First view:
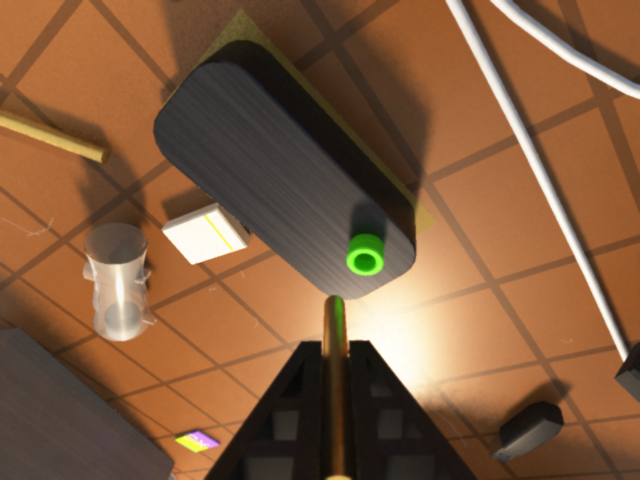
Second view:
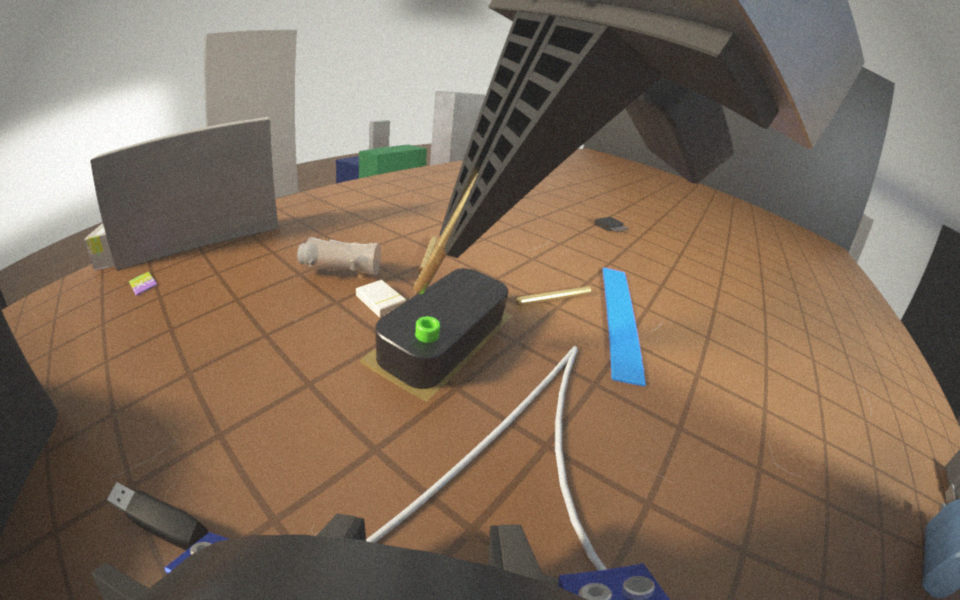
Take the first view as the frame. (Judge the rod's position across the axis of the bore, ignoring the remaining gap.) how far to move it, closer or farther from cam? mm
closer, 5 mm
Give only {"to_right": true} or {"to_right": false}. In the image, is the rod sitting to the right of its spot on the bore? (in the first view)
{"to_right": false}
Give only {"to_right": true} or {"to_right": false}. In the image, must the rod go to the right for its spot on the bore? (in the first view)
{"to_right": true}
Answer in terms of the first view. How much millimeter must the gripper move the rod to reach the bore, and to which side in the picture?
6 mm to the right
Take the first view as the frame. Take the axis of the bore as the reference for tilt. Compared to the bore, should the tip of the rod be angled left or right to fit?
Right.
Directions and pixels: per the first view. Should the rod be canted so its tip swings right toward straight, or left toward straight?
Right
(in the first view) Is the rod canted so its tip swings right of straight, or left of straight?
Left
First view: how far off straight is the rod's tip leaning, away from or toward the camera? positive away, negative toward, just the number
+19°
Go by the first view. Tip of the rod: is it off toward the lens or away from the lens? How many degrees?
Away from the lens, 19°
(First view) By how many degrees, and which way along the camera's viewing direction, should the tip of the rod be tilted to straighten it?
19° toward the camera
